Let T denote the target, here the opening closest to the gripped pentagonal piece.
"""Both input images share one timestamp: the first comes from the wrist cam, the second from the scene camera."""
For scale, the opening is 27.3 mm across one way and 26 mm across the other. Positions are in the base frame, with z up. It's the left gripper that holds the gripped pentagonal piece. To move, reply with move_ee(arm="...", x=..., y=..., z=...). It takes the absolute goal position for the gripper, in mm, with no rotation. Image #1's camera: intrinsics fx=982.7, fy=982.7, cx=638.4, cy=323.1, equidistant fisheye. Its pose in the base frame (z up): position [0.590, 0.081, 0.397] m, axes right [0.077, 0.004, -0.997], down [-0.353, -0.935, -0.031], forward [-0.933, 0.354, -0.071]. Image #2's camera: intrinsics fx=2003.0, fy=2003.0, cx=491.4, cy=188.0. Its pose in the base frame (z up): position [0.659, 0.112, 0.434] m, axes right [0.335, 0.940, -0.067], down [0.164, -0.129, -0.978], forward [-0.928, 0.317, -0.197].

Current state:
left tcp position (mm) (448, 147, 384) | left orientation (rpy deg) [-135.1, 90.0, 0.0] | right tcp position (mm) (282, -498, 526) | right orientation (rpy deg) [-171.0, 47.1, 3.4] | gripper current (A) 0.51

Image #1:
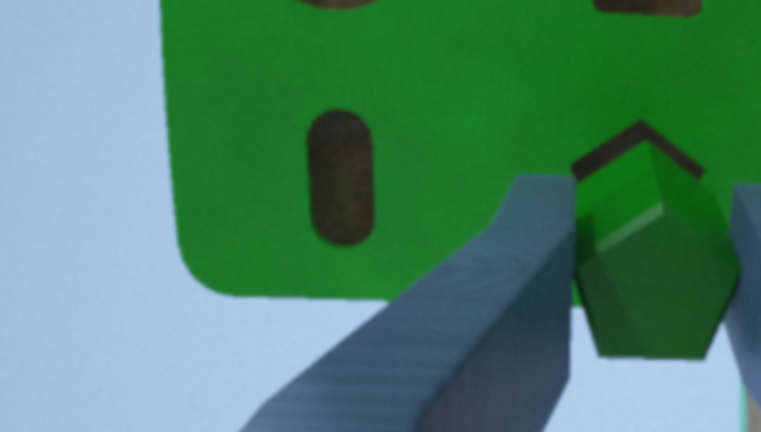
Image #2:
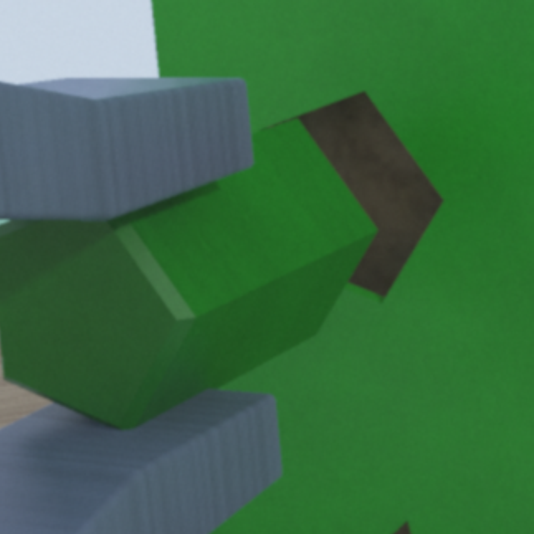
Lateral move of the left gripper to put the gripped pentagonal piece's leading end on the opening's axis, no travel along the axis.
move_ee(arm="left", x=448, y=147, z=384)
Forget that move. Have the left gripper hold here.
move_ee(arm="left", x=448, y=147, z=384)
